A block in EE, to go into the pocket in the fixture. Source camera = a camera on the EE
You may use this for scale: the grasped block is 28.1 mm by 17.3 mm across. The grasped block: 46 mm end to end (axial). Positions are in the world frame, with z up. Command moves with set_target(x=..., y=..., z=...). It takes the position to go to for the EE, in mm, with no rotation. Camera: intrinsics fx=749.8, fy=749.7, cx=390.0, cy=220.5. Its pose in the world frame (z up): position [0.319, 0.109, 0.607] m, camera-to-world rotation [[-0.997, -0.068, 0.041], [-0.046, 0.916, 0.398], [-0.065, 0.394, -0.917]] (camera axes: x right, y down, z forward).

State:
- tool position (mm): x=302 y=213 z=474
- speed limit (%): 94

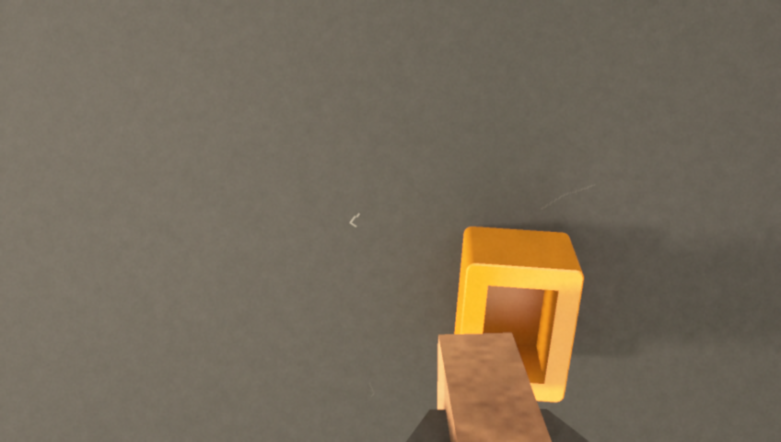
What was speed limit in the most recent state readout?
94%

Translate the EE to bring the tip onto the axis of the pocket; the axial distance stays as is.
set_target(x=290, y=210, z=474)
